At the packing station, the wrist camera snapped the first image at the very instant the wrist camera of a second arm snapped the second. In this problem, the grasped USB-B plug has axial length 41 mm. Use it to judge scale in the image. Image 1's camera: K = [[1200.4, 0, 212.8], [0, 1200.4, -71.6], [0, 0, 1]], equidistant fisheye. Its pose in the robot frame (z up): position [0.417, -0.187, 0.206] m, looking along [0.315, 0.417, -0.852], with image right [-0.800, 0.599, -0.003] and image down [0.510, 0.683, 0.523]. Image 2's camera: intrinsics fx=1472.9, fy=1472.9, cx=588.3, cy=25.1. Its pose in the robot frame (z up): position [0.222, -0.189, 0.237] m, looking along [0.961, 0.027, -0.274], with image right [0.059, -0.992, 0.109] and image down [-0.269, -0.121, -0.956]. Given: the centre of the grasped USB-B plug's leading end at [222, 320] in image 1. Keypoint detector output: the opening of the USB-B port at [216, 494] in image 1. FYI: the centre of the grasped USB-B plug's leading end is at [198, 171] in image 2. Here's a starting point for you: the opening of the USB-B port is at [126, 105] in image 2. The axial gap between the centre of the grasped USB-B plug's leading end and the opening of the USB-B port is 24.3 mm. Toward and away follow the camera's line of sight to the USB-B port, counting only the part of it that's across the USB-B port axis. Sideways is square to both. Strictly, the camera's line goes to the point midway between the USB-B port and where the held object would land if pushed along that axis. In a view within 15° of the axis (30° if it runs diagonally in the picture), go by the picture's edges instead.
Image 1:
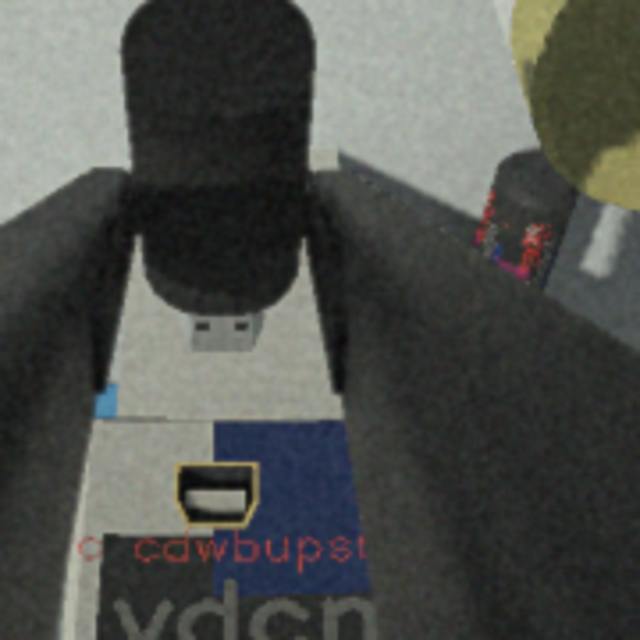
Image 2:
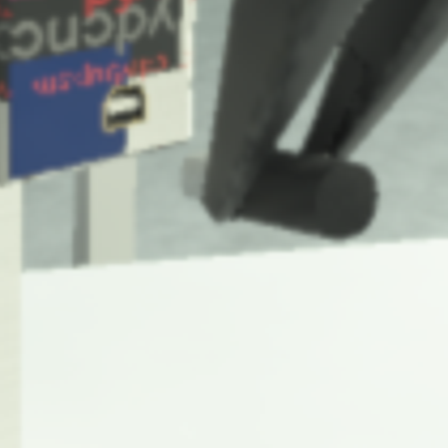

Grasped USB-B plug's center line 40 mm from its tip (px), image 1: [218, 53]
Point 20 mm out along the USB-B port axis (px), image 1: [216, 389]
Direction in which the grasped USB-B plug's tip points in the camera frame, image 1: [0.01, 0.73, 0.68]
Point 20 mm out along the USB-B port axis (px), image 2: [188, 137]
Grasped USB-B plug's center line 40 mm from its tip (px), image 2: [344, 200]
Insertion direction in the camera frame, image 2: [-0.76, -0.26, 0.60]
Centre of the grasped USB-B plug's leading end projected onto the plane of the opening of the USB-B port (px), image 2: [123, 132]
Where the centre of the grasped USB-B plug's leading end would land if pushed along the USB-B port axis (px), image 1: [221, 455]

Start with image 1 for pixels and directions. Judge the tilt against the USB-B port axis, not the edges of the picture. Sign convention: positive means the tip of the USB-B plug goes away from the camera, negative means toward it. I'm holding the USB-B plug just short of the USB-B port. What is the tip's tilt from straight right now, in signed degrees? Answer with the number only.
11.6

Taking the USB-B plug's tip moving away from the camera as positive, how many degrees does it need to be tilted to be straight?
-11.6°

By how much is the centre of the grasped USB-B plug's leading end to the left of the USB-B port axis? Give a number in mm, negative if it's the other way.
-0.5

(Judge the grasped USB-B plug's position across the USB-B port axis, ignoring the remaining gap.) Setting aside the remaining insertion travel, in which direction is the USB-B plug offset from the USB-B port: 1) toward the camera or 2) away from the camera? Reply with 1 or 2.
2

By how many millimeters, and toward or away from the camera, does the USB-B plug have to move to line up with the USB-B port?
5.3 mm toward the camera.

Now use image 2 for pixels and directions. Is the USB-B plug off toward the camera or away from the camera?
away from the camera
